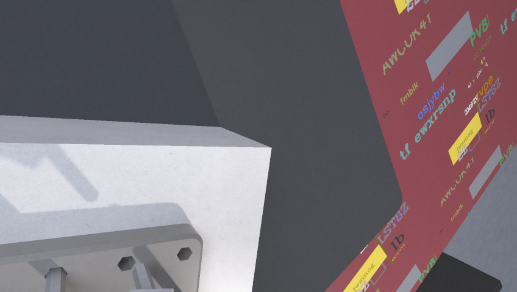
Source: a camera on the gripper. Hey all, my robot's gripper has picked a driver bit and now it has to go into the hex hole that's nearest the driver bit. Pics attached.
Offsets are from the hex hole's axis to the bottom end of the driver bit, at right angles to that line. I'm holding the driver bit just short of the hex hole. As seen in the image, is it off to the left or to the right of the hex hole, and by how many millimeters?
To the right, 3.4 mm
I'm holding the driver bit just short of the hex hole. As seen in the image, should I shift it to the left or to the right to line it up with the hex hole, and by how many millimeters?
To the left, 3.4 mm
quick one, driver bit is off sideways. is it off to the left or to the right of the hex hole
to the right
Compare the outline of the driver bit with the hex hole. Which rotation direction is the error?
Counterclockwise
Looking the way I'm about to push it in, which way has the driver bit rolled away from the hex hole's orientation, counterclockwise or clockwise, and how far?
Counterclockwise, 11°.
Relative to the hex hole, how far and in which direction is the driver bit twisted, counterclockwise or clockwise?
It's twisted 11° counterclockwise.
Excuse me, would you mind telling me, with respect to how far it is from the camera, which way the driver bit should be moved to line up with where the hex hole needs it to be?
Farther from the camera
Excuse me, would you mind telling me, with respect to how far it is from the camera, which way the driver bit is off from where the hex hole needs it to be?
Too near the camera
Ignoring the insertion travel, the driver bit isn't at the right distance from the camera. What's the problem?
It's too close to the camera.
